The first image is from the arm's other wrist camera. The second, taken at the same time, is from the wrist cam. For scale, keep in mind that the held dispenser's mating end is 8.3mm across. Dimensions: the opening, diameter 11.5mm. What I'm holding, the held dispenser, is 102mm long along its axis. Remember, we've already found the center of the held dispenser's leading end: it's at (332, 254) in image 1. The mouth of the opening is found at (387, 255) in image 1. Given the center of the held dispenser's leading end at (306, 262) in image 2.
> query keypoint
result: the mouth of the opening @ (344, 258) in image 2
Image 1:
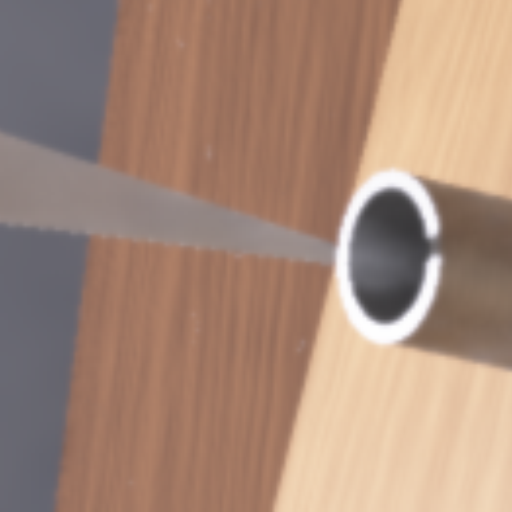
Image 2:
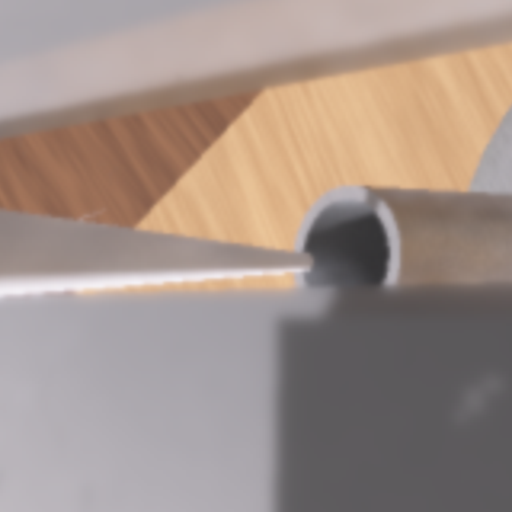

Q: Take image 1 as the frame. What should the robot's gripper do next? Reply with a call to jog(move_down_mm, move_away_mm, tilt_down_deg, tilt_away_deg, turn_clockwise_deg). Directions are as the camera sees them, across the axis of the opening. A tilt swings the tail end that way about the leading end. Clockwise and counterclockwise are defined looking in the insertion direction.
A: jog(-0.9, 0.2, 0, 0, 0)
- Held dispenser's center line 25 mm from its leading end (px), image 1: (60, 191)
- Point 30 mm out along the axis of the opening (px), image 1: (64, 179)
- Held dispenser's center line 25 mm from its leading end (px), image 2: (83, 255)
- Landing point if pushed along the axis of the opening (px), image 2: (350, 263)
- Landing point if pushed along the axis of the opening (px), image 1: (386, 266)
